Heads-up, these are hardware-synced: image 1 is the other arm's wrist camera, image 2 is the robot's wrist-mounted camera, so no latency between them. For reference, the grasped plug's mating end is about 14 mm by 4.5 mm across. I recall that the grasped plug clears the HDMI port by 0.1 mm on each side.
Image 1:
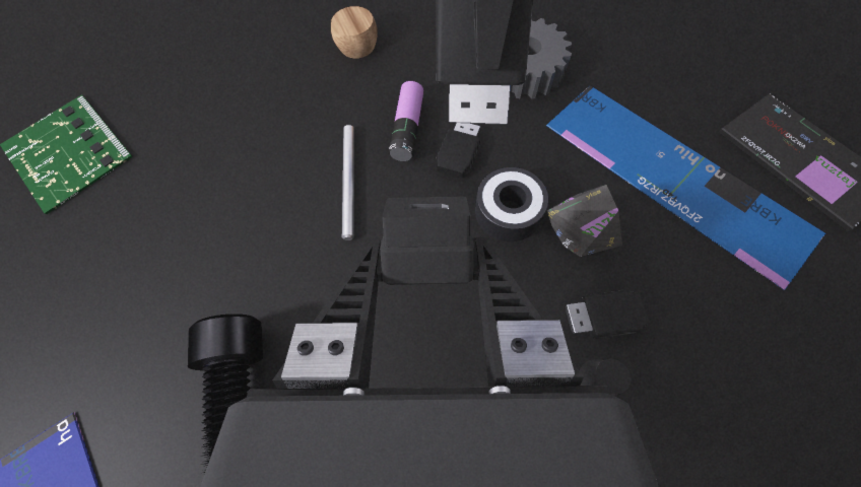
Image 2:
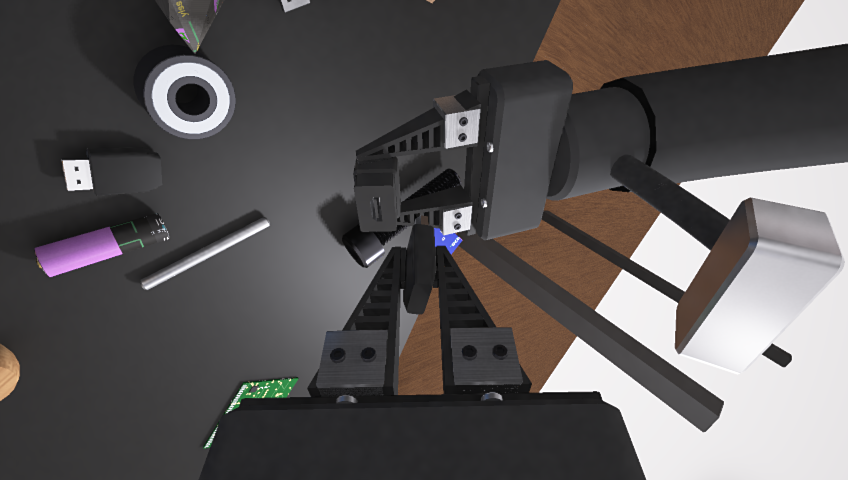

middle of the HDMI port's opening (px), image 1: (426, 206)
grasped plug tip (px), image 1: (478, 122)
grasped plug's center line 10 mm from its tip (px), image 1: (480, 78)
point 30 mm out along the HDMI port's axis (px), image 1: (423, 110)
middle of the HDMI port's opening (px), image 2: (376, 209)
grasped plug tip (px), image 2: (418, 228)
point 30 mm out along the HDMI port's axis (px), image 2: (371, 255)
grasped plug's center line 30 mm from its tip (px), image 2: (419, 286)
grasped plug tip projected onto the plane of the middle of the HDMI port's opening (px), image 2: (418, 184)
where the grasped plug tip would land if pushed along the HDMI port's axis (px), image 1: (474, 231)
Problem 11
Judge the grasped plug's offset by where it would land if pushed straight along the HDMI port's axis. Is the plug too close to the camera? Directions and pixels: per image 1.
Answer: Yes.
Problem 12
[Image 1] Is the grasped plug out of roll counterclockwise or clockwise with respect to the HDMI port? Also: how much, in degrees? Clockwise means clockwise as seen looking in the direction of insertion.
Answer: clockwise, 13 degrees
